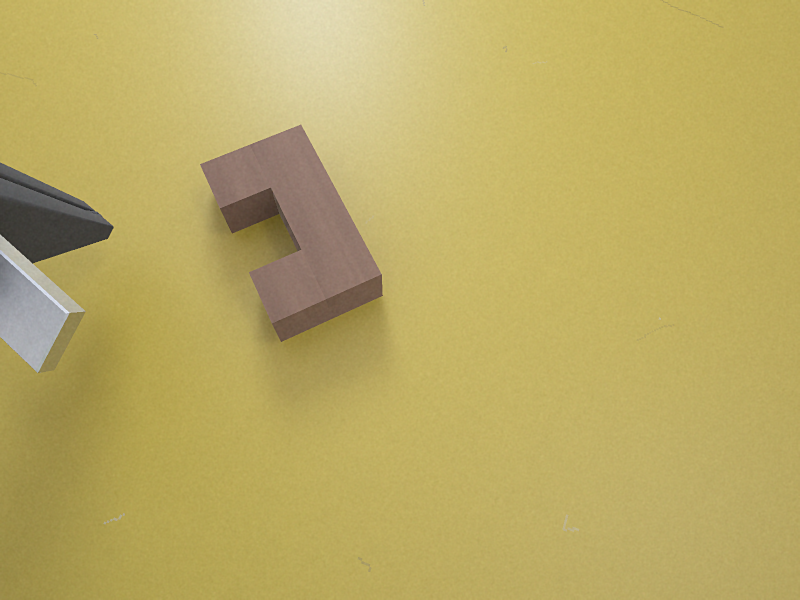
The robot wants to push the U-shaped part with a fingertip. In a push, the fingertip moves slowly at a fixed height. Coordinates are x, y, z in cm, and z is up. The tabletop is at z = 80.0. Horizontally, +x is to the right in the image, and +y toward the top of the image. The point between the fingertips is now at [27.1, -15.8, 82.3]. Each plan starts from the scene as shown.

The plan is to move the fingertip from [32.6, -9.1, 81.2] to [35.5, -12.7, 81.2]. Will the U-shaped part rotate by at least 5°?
Yes

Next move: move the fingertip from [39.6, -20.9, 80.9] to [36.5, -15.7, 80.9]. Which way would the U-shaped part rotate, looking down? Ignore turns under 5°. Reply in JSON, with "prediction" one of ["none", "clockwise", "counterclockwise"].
{"prediction": "counterclockwise"}

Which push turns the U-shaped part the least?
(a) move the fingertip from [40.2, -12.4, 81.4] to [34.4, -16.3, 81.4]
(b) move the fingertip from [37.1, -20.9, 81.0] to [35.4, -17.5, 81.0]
(b)

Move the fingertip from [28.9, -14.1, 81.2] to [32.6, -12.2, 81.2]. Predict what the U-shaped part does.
It slides, and turns clockwise by about 25° (seen from above).

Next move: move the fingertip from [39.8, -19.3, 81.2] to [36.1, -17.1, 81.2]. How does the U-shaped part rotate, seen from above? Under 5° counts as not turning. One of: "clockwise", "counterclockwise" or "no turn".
no turn

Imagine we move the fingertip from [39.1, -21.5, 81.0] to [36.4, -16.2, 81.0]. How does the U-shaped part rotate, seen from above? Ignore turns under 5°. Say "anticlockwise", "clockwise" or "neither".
anticlockwise

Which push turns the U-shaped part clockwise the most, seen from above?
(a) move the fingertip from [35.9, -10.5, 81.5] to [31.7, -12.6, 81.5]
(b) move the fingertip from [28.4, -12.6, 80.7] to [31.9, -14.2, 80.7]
(b)

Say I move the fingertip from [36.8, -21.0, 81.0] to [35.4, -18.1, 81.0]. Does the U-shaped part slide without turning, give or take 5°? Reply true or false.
true

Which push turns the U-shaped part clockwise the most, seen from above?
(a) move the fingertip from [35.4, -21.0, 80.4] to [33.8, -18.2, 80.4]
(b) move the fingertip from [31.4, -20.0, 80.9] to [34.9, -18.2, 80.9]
(a)

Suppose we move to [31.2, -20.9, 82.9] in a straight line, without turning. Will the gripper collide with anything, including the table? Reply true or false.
false
